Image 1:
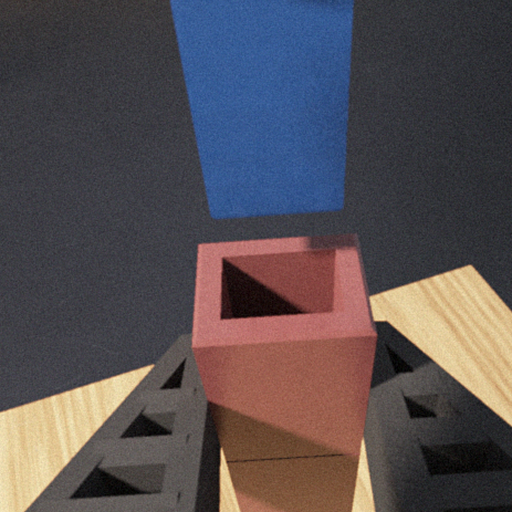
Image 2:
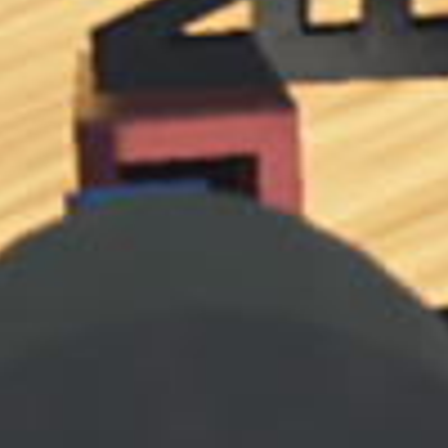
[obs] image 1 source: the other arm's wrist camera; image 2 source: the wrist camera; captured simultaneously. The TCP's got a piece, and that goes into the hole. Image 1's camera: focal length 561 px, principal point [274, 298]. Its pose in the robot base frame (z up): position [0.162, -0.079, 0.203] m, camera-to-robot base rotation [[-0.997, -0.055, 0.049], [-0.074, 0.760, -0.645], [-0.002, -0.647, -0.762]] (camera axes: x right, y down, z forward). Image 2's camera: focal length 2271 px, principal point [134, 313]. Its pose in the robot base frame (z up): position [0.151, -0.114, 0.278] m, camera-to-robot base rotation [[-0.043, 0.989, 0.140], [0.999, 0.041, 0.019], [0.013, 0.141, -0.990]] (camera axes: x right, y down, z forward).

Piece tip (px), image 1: [275, 187]
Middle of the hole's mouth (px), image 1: [280, 282]
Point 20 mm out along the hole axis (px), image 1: [262, 31]
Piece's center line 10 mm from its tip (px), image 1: [266, 54]
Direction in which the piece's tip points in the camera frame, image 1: [0.06, 0.64, 0.76]
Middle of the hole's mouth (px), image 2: [195, 254]
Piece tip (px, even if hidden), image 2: [141, 284]
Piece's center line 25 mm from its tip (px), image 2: [157, 417]
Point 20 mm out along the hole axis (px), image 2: [217, 340]
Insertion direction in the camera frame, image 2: [-0.02, -0.19, 0.98]
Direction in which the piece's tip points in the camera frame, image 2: [-0.02, -0.19, 0.98]
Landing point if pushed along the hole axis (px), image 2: [138, 256]
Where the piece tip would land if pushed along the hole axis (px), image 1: [280, 258]
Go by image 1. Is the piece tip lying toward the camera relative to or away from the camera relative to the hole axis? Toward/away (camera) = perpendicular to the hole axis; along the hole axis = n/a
Away
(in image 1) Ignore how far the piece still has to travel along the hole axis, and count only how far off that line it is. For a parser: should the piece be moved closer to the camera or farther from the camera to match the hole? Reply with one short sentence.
It should be moved closer to the camera.
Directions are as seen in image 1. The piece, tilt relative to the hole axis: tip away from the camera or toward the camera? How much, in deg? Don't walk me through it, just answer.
0 deg
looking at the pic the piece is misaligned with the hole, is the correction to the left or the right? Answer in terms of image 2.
to the right
